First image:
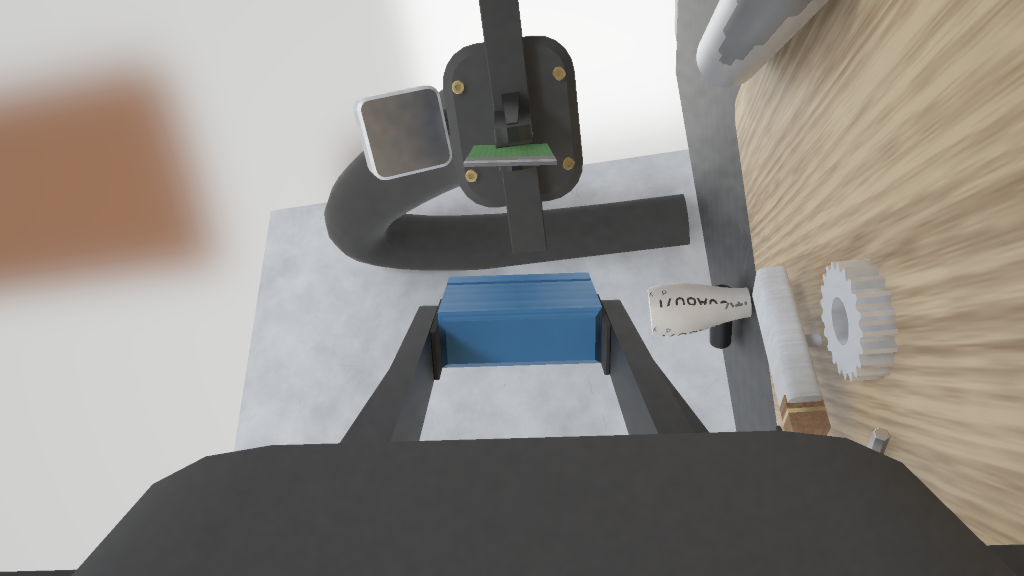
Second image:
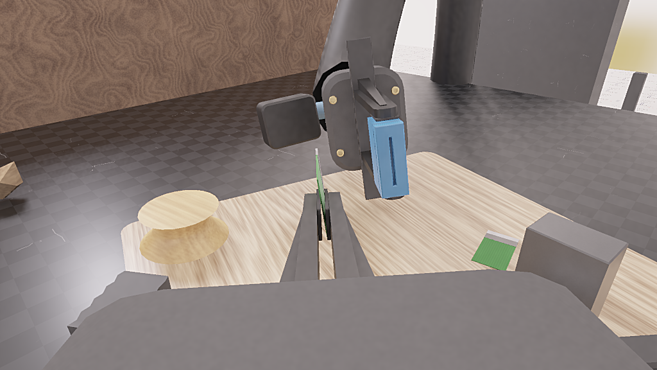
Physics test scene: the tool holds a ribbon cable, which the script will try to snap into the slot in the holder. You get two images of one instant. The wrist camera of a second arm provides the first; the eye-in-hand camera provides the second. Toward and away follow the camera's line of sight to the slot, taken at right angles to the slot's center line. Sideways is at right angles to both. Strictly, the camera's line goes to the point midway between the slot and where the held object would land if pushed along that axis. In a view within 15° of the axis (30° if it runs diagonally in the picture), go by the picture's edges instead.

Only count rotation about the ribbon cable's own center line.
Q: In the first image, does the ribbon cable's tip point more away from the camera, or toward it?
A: Toward
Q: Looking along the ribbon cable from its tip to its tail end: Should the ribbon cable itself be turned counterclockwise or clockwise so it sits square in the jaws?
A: Counterclockwise
